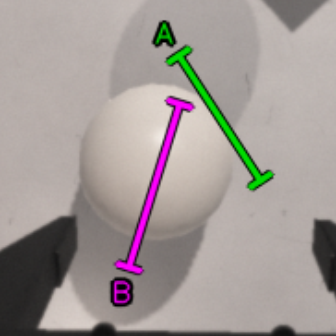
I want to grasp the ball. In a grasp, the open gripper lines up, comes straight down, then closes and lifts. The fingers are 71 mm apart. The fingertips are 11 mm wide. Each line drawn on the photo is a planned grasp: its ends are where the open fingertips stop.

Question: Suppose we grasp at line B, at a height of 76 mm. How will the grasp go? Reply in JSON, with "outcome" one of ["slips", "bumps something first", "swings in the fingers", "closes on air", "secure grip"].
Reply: {"outcome": "closes on air"}
